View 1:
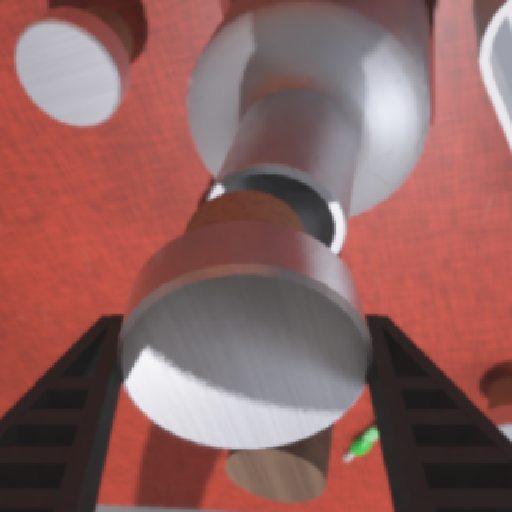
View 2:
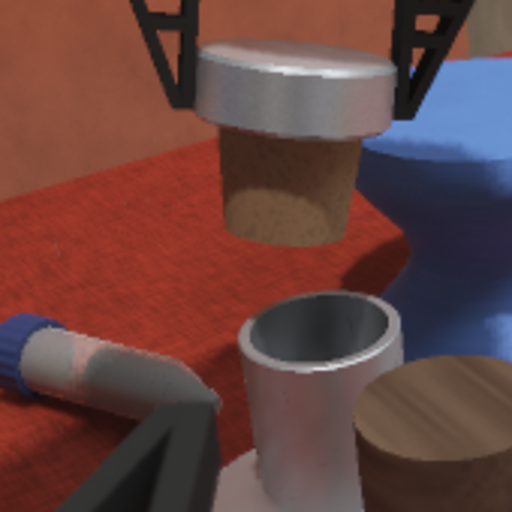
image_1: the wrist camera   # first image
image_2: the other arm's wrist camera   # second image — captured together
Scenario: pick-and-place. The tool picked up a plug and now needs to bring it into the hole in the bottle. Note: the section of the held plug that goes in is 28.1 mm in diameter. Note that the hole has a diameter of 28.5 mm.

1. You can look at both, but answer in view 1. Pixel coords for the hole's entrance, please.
(274, 225)
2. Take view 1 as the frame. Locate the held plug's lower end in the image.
(244, 244)
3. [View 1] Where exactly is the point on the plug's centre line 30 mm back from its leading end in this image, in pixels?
(244, 348)
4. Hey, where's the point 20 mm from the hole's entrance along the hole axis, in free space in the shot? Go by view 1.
(256, 285)
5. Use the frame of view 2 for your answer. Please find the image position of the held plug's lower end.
(284, 229)
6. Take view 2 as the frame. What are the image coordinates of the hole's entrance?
(319, 327)
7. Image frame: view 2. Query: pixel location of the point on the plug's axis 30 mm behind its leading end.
(294, 80)
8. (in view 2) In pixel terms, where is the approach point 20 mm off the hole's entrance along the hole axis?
(307, 238)
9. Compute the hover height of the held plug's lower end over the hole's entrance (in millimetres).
19 mm
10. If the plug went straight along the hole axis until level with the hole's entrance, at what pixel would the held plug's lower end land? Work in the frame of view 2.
(295, 310)
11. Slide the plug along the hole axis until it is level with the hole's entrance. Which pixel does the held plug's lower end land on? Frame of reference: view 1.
(262, 190)
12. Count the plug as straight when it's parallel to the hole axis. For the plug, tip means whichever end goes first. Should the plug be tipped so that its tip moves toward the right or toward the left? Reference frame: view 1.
Its tip should move toward the right.
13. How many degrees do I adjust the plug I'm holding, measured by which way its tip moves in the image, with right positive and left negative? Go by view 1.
10°
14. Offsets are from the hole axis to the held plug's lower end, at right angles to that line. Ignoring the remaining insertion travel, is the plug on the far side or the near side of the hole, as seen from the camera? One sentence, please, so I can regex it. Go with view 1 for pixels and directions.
It is on the near side.
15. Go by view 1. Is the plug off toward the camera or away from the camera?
toward the camera
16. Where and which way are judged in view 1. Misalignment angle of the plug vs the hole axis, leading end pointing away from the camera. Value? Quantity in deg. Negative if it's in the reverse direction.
9
